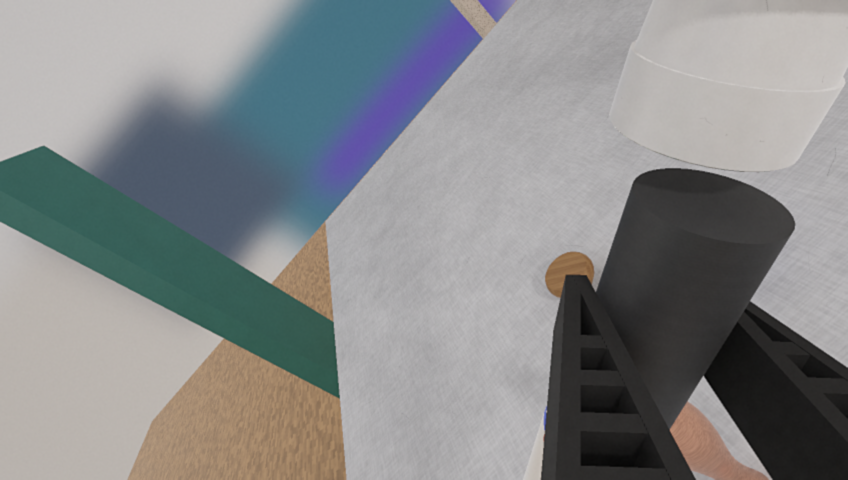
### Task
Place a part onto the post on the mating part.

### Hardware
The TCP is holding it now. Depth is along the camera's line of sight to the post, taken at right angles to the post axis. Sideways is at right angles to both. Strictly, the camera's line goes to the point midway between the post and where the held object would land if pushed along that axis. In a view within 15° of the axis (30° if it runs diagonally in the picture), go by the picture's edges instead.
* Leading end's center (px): (697, 131)
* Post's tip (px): (708, 201)
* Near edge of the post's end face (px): (697, 234)
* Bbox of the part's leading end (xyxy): [609, 100, 797, 173]
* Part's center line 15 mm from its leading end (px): (738, 40)
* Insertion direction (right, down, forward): [-0.02, 0.81, 0.59]
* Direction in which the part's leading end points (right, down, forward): [-0.05, 0.79, 0.61]
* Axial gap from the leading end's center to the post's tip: 8 mm
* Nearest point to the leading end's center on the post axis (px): (729, 156)
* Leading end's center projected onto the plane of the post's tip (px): (680, 172)
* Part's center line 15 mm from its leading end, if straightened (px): (734, 39)

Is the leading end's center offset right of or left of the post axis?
Left

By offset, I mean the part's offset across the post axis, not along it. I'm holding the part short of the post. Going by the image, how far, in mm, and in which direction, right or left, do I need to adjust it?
6 mm, right

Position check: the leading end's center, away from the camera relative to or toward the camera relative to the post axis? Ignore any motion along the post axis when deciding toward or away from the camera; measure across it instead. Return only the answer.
Away

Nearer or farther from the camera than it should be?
farther

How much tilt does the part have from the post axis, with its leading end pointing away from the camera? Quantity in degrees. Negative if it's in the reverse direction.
1

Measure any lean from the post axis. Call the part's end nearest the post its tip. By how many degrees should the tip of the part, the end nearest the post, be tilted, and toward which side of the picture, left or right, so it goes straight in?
2° to the right
